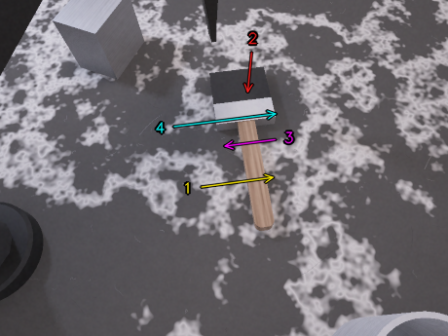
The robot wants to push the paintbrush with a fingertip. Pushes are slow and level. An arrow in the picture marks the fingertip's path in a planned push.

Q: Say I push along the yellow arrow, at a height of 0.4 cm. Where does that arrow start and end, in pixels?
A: From (201, 187) to (272, 177)

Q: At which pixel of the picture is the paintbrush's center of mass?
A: (245, 122)

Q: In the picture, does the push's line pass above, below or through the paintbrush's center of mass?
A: Below it

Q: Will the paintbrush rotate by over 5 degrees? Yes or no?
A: Yes
